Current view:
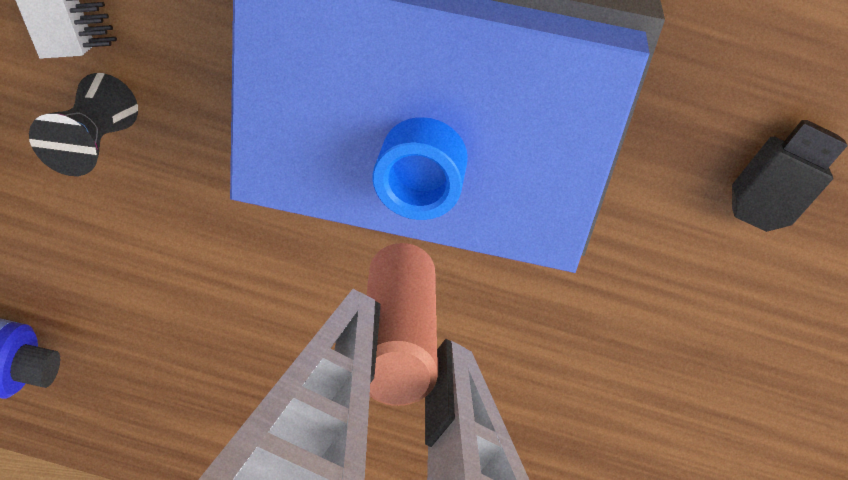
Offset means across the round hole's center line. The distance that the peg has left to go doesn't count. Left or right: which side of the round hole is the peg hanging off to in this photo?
right
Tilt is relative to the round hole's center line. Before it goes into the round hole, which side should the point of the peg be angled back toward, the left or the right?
It should be angled back toward the right.
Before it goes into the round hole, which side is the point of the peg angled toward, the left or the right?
It's angled toward the left.
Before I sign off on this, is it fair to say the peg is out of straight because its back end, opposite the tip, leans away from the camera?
No
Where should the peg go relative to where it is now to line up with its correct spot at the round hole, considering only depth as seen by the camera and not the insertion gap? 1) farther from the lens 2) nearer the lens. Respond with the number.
1
